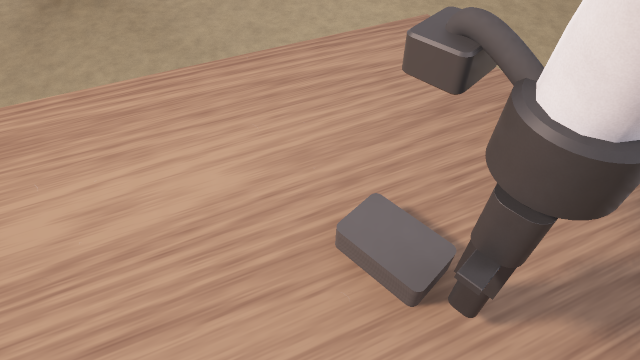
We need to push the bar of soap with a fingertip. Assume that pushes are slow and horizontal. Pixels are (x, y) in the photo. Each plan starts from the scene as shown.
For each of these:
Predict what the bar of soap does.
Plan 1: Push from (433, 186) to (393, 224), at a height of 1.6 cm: It slides, and turns counterclockwise by about 15° (seen from above).
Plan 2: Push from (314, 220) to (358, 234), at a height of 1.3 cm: It slides along with almost no turn.
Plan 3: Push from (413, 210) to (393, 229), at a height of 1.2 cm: It slides, and turns counterclockwise by about 10° (seen from above).
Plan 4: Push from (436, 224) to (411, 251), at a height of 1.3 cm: It slides, and turns clockwise by about 25° (seen from above).
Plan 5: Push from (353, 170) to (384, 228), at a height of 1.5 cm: It slides along with almost no turn.
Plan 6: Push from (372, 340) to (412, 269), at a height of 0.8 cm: It slides, and turns counterclockwise by about 30° (seen from above).
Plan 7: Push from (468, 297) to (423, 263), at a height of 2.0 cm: It slides along with almost no turn.
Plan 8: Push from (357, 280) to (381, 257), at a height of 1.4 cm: It slides along with almost no turn.
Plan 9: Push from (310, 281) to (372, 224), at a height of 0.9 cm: It slides, and turns clockwise by about 45° (seen from above).
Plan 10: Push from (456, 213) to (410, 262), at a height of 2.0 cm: It slides, and turns clockwise by about 40° (seen from above).
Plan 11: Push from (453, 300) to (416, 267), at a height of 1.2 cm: It slides along with almost no turn.
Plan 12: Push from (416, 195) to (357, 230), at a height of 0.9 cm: It slides, and turns counterclockwise by about 45° (seen from above).
